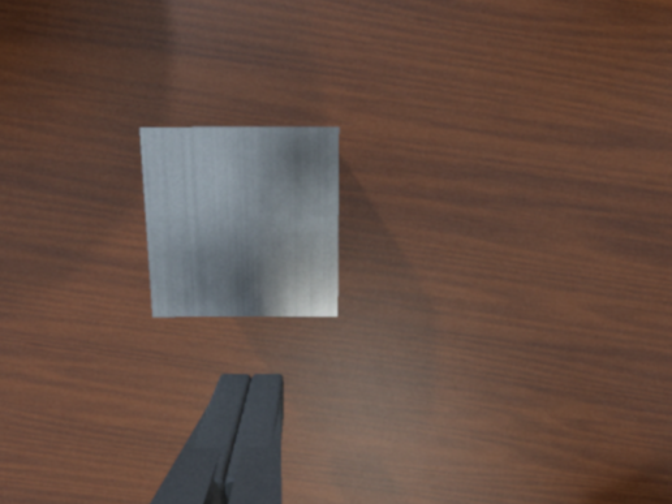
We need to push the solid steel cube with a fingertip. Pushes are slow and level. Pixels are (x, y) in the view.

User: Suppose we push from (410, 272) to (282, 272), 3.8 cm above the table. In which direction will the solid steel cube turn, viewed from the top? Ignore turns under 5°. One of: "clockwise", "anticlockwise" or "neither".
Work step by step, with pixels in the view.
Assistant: In the view, it goes mostly left.
The center of mass is at (254, 212). Projected to the push's height, it's at (246, 221).
The push's line passes below the center of mass.
Pushing left, below the center of mass, turns it clockwise.
Answer: clockwise
